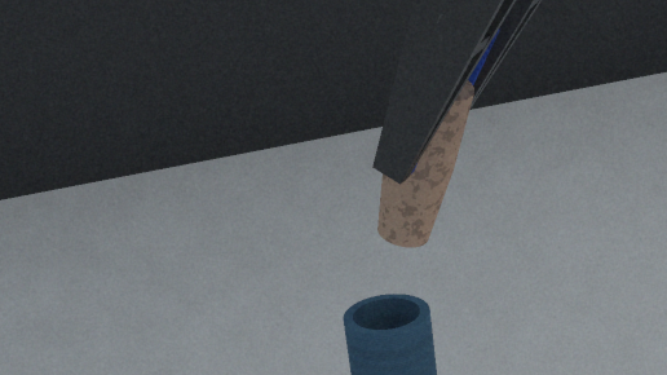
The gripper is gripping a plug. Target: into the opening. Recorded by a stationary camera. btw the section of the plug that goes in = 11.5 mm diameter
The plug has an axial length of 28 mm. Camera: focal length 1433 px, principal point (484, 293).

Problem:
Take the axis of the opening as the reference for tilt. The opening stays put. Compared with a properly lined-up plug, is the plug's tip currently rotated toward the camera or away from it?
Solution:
The tip is rotated 8.2° away from the camera.
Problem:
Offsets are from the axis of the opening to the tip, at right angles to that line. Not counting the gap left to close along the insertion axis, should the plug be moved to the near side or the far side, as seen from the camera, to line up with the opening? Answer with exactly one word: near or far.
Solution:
far
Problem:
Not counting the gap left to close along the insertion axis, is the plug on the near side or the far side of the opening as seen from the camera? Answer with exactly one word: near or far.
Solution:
near
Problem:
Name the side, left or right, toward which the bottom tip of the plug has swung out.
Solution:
left
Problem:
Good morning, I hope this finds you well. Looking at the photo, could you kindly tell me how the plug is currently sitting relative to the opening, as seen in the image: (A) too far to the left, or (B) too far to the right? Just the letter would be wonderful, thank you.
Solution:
B
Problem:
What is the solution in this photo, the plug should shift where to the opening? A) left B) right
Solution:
A
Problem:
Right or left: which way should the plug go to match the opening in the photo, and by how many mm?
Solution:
Left, 4 mm
